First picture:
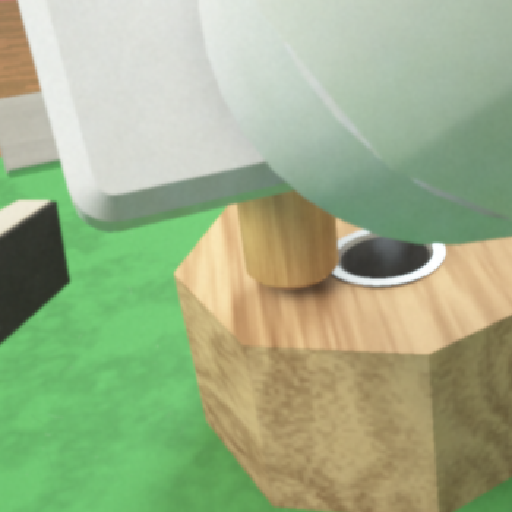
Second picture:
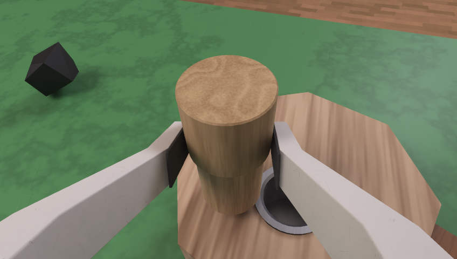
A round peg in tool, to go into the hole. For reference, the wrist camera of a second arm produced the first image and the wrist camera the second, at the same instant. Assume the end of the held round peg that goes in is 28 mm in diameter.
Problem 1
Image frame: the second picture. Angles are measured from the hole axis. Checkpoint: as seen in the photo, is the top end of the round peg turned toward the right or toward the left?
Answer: right
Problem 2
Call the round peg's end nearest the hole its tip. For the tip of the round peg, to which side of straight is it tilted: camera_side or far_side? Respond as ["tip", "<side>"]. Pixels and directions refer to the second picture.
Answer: ["tip", "far_side"]
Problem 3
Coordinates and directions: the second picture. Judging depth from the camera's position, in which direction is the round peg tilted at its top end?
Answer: Toward the camera's position
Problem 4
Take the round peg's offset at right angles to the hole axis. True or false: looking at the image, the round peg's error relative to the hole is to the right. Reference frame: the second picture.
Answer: False
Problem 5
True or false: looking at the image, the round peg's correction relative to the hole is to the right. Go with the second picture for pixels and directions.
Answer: True
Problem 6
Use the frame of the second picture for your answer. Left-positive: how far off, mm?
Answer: 29.4 mm
